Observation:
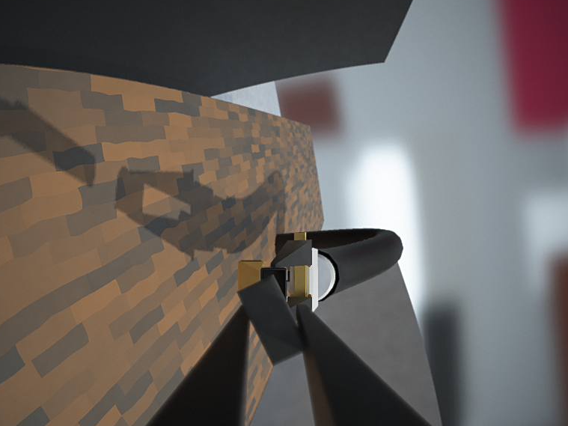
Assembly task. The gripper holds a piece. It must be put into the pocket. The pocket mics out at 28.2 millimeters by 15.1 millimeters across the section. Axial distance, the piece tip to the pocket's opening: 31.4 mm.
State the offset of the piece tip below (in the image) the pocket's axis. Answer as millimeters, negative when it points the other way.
2.1

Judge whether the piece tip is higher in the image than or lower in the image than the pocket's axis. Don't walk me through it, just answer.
Lower

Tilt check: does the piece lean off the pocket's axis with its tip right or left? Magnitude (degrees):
Right, 1°

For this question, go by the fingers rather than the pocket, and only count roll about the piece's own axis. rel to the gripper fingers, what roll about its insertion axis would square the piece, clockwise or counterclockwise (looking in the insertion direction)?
clockwise

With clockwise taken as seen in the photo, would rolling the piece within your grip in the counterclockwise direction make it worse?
Yes

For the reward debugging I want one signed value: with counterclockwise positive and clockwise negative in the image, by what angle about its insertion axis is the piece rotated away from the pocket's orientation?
26°
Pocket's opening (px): (273, 291)
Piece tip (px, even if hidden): (273, 297)
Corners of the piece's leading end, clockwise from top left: (257, 283), (272, 276), (290, 311), (274, 319)
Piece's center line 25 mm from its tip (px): (273, 302)
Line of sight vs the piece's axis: 5°
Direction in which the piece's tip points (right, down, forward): [0.06, 0.21, 0.98]
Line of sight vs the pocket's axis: 3°
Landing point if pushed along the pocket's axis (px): (273, 294)
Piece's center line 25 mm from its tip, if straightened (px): (274, 301)
